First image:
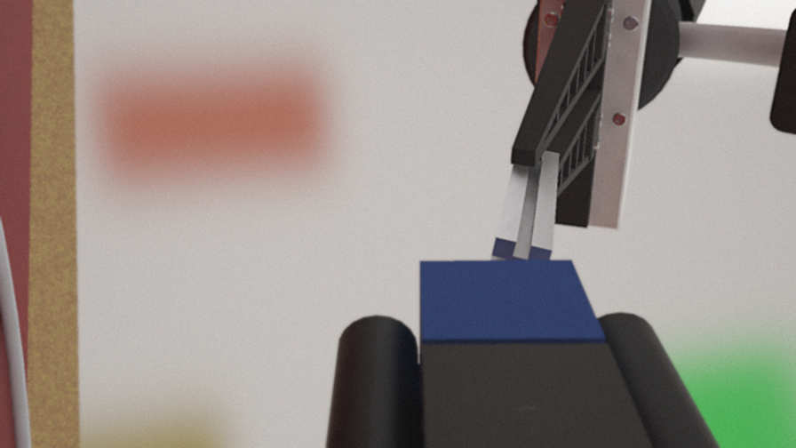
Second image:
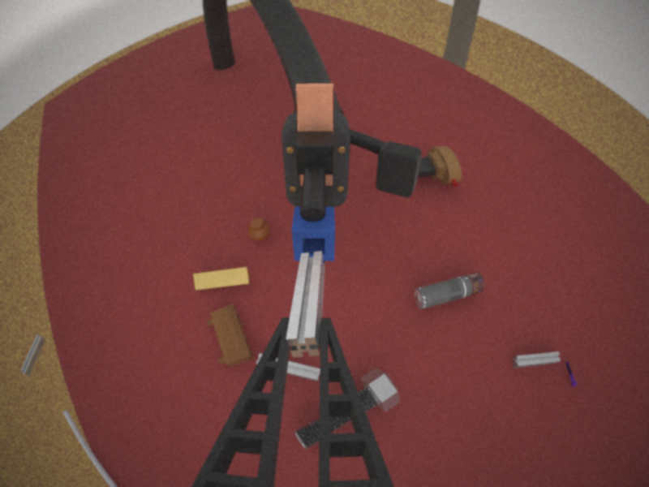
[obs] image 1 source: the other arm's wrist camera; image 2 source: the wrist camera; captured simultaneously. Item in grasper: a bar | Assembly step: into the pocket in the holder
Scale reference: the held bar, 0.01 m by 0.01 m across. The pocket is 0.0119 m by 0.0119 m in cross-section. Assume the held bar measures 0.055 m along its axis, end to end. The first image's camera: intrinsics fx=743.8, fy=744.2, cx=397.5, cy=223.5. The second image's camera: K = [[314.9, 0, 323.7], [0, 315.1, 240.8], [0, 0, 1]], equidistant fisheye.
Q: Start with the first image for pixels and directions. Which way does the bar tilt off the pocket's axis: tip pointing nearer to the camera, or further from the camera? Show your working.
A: Tip at (517, 268)
50 mm back along its center line: (532, 175)
If it were straight, that would be at (488, 166)
The difference has a component of 16.7 px further from the camera
At about 3.92 px/mm, that's 16.7 / 3.92 = 4.3 mm
Its tail end leans asin(4.3 / 50) = 5° that way, so its tip points nearer to the camera
Final answer: Nearer

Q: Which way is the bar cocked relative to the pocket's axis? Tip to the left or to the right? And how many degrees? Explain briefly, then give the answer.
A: Tip at (517, 268)
50 mm back along its center line: (532, 175)
If it were straight, that would be at (488, 166)
The difference has a component of 40.7 px to the right
At about 4.29 px/mm, that's 40.7 / 4.29 = 9.5 mm
Its tail end leans asin(9.5 / 50) = 11° that way, so its tip points to the left
Final answer: 11 degrees left

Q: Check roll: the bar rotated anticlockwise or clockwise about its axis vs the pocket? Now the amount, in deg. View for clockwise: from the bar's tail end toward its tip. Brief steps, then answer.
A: Across its tip, its midline runs from (489, 261) to (545, 275)
Matched to the pocket, that would run from (489, 266) to (546, 271)
So it's rolled about 10° anticlockwise
Final answer: 10 degrees anticlockwise

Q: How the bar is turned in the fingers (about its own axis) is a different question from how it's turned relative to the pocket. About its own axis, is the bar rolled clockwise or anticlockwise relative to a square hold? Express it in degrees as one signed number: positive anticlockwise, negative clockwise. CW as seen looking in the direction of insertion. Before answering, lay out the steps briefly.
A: Across its tip, its midline runs from (489, 261) to (545, 275)
Square in the fingers, that would run from (489, 266) to (546, 271)
So it's rolled about 9° anticlockwise
Final answer: 9

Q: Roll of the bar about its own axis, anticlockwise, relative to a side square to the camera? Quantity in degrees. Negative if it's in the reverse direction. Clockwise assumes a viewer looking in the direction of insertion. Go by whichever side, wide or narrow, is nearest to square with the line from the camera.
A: 5
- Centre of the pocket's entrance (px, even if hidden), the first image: (492, 323)
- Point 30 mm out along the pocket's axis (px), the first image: (475, 237)
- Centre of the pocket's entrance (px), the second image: (313, 246)
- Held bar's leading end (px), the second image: (313, 260)
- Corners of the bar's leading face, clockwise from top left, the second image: (301, 253), (321, 251), (325, 268), (305, 270)
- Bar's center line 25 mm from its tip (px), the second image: (309, 293)
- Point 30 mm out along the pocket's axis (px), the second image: (312, 289)
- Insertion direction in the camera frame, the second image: [0.00, -0.67, 0.74]
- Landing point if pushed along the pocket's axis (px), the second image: (314, 237)
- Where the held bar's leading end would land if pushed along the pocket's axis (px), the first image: (532, 321)

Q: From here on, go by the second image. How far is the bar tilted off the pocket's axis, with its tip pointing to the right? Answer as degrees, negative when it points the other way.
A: 3

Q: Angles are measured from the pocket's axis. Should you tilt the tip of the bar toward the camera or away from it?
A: toward

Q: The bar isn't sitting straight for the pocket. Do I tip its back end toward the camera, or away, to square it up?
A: Away
